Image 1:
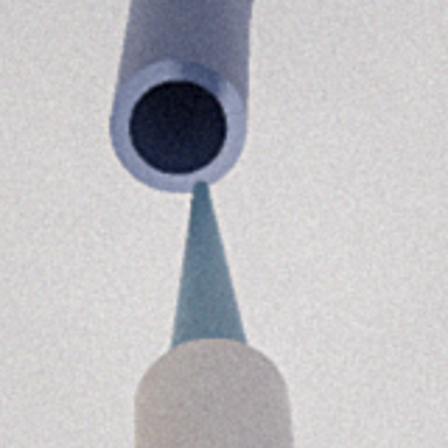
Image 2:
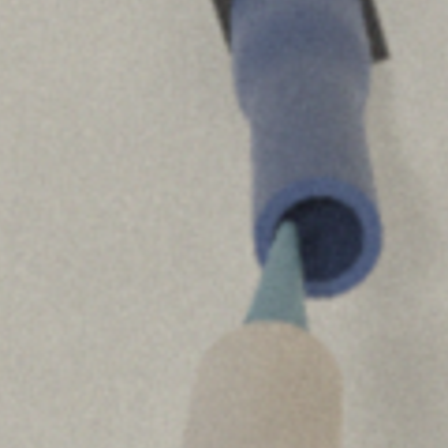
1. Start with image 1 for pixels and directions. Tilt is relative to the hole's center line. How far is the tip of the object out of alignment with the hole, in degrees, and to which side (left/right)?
3 degrees, left

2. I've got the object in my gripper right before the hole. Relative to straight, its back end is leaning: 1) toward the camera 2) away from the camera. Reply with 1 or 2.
2

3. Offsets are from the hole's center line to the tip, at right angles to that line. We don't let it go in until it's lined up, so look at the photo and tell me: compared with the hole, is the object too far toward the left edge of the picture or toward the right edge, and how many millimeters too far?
Toward the right edge, 3.7 mm

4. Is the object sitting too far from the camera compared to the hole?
Yes

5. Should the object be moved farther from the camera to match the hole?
No
